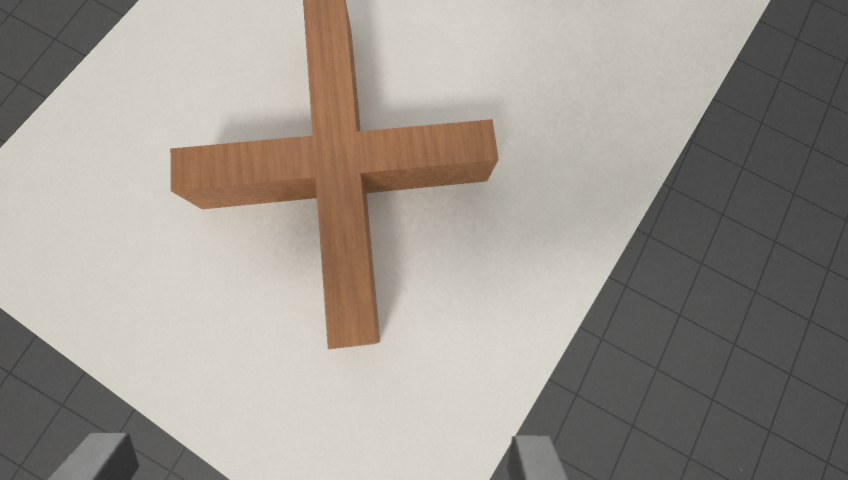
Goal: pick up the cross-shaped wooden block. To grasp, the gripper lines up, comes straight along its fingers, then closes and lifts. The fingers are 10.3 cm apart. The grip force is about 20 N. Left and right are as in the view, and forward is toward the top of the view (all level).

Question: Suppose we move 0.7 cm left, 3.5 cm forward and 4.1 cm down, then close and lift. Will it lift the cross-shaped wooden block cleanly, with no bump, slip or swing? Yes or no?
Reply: No
